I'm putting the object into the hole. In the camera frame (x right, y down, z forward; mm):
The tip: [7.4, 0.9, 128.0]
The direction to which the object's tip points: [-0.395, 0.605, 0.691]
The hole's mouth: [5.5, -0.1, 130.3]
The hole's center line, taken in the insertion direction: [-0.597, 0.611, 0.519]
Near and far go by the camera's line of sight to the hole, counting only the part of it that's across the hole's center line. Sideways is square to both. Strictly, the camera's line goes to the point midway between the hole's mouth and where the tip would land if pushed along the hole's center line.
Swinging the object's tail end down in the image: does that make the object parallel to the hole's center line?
Yes
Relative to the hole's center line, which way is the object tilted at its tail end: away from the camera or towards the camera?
Towards
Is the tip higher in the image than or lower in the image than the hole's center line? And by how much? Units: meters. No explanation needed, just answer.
Lower, 0.0022 m
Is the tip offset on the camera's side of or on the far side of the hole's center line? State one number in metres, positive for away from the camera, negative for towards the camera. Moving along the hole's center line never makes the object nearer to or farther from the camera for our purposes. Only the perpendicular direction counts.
-0.0015
